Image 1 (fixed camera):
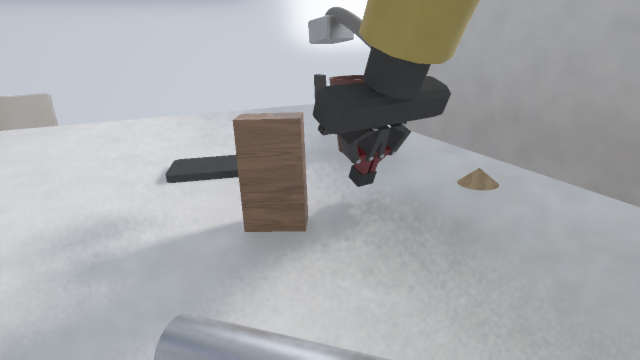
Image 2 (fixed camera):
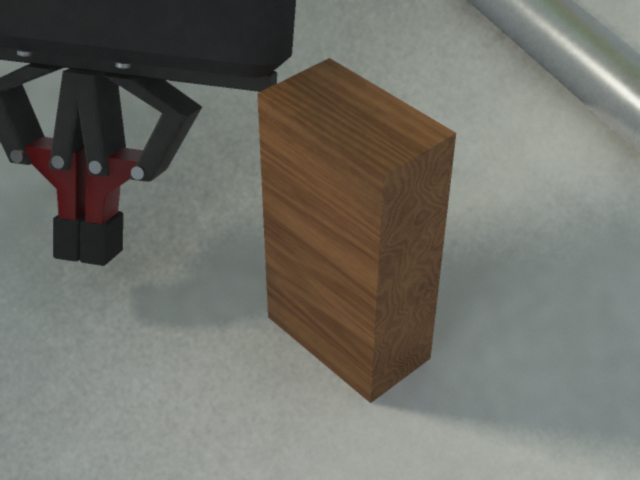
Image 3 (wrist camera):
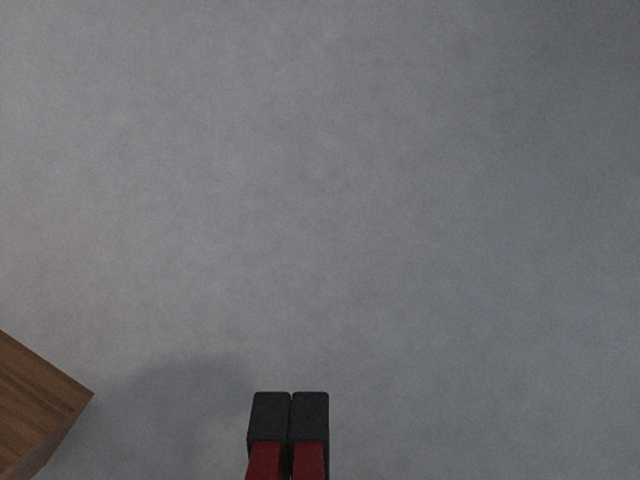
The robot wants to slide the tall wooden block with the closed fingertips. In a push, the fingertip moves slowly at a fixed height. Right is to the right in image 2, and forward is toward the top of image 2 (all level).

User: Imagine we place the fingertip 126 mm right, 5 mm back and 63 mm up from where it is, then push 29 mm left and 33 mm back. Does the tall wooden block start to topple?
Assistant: Yes
